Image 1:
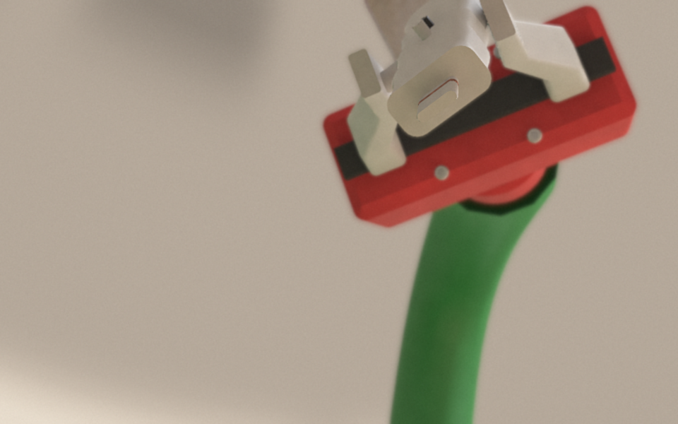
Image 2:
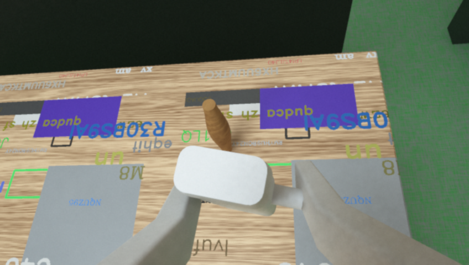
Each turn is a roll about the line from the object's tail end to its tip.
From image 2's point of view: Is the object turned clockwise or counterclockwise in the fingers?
clockwise
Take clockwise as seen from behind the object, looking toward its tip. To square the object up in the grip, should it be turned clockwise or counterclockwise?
counterclockwise
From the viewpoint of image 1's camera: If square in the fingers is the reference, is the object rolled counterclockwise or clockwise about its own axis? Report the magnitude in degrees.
16° counterclockwise
